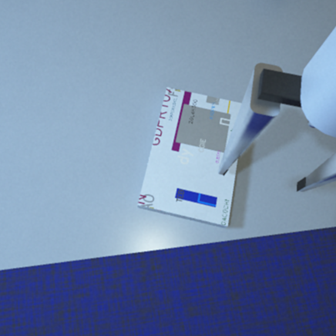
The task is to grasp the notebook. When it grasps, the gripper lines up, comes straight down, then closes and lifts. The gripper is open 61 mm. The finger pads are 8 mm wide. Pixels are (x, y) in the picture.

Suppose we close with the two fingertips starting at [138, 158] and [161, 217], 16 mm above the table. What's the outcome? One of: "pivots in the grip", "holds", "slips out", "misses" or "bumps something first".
misses
